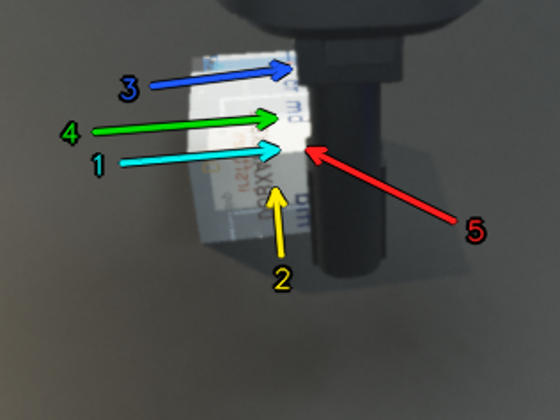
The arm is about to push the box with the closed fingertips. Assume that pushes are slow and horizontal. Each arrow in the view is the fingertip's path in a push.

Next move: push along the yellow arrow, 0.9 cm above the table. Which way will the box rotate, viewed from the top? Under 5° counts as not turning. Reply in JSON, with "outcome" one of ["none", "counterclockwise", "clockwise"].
{"outcome": "none"}
